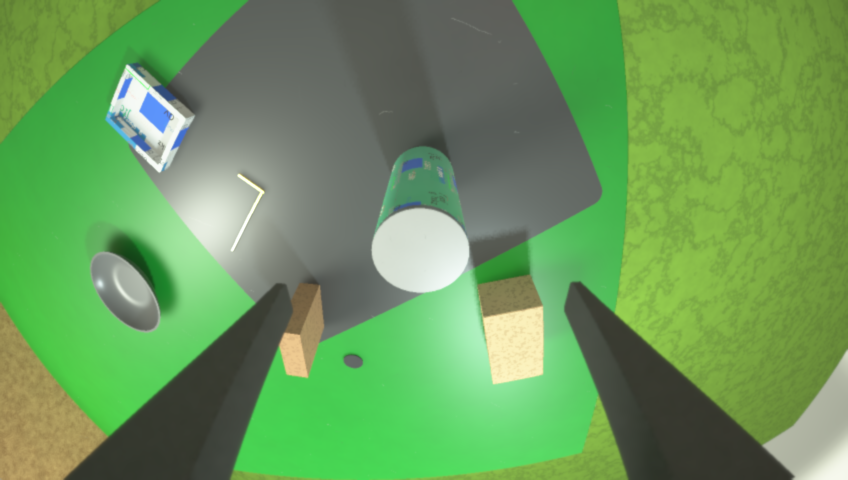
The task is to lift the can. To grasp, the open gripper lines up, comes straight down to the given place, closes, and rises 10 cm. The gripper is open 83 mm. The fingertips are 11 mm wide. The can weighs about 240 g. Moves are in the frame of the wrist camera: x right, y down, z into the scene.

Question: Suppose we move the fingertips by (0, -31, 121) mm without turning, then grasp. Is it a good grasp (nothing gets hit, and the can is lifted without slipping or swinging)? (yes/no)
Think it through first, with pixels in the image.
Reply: Open fingertips: (359, 217) and (491, 216)
Their height above the table: 99 mm
Way in: clear.
The fingers overlap it by 35 mm from their tips.
Width at the pads: 53 mm
Once gripped, the pads press on it head-on.
Weight: about 240 g
Center of mass: (421, 204), 6 mm horizontally from the middle of where it's gripped
The pads can hold that.
Answer: yes

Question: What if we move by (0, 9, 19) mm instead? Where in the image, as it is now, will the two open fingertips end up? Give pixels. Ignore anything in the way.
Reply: (309, 312) and (545, 311)

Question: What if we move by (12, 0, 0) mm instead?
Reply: (328, 298) and (602, 293)

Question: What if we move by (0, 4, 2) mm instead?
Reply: (292, 307) and (564, 305)

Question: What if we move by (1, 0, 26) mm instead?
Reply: (316, 286) and (542, 284)

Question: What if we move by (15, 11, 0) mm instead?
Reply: (338, 333) and (607, 325)

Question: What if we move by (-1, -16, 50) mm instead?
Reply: (328, 242) and (520, 241)

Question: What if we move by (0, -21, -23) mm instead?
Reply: (254, 222) and (603, 220)

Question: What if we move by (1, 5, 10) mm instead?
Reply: (303, 308) and (557, 306)
